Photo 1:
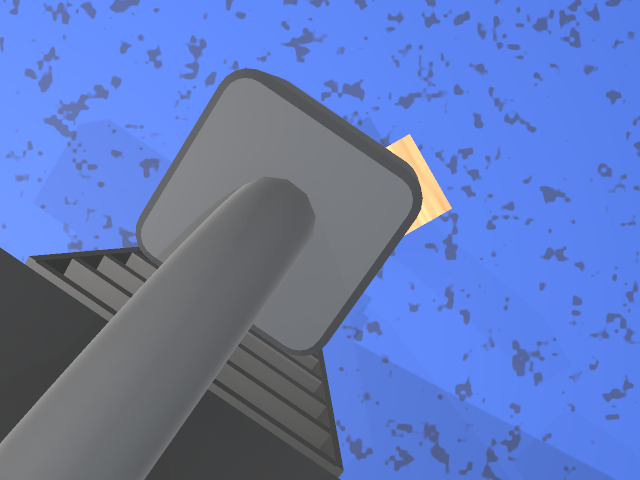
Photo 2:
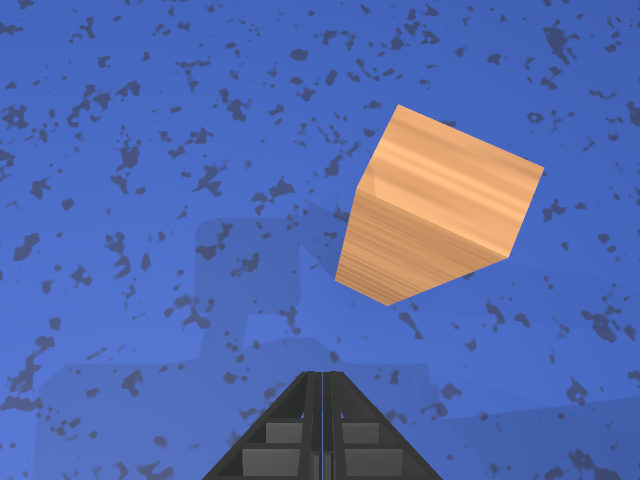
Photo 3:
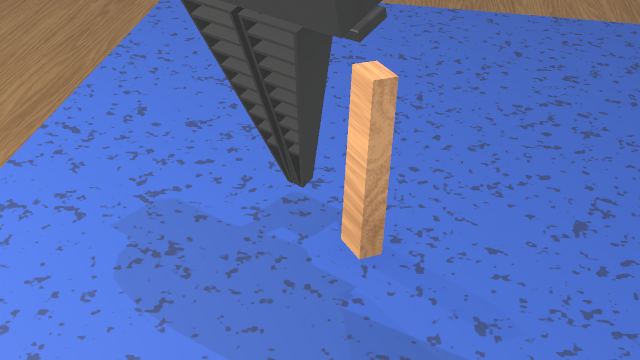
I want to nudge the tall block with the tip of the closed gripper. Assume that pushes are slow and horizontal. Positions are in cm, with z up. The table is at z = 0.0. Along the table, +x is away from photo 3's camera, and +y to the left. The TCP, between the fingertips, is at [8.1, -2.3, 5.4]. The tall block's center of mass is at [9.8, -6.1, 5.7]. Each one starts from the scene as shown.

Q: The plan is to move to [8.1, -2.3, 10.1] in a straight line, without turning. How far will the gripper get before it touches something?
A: All the way

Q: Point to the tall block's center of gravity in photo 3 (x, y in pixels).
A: [367, 163]

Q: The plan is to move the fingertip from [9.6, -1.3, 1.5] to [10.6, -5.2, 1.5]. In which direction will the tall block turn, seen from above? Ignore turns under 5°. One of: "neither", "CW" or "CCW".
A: CW

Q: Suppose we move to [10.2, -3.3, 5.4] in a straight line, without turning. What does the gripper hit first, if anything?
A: Nothing

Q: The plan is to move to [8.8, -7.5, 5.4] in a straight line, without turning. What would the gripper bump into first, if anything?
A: The tall block

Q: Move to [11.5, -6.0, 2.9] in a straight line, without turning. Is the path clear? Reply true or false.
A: false
